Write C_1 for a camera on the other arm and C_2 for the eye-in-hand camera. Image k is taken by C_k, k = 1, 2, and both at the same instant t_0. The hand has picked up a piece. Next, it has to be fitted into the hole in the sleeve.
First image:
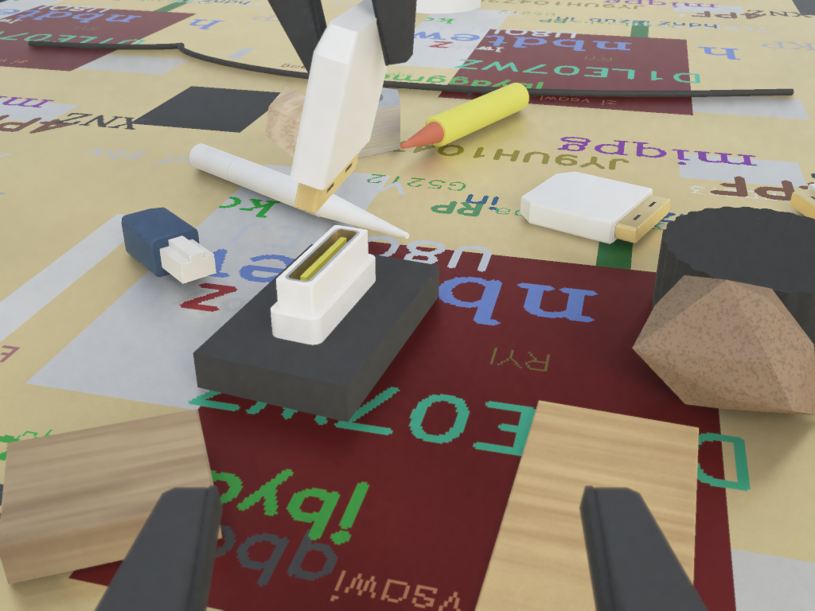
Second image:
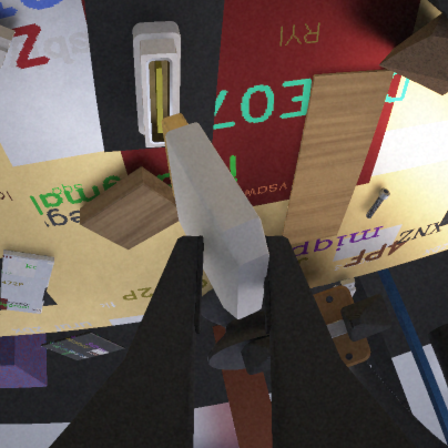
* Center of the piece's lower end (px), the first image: [326, 186]
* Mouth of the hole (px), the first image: [324, 253]
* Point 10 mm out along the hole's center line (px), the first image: [322, 220]
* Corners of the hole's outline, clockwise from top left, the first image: [286, 277], [338, 228], [358, 231], [308, 281]
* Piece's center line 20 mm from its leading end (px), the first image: [341, 114]
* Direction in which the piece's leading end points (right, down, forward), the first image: [-0.23, 0.81, 0.53]
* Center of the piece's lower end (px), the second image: [177, 158]
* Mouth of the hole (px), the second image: [160, 104]
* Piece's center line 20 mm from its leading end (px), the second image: [205, 209]
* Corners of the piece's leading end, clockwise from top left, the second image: [160, 118], [182, 111], [190, 190], [173, 196]
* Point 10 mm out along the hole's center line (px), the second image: [162, 125]
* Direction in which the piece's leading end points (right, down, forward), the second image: [-0.44, -0.65, 0.62]
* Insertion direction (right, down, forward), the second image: [-0.21, -0.70, 0.68]
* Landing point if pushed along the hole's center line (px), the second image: [169, 110]
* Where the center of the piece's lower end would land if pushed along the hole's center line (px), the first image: [329, 259]
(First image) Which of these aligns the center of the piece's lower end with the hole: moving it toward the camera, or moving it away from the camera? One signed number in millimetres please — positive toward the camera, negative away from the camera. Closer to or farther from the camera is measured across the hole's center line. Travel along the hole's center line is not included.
-4
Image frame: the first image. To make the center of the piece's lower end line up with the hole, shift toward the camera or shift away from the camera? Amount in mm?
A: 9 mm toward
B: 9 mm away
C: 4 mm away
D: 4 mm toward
C
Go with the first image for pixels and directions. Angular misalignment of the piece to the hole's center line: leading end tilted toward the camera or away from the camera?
Away
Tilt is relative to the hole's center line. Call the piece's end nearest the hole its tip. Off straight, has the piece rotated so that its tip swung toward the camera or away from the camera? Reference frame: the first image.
Away from the camera
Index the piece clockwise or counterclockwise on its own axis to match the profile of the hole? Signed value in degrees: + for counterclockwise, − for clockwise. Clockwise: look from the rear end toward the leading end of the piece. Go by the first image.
-5
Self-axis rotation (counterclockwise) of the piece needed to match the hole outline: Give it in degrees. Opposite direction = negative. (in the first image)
-5
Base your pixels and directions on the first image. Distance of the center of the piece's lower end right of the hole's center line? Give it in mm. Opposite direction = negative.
1
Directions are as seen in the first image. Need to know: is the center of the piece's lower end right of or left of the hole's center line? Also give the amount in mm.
1 mm right
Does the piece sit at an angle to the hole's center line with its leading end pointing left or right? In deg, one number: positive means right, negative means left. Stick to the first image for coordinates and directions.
-13
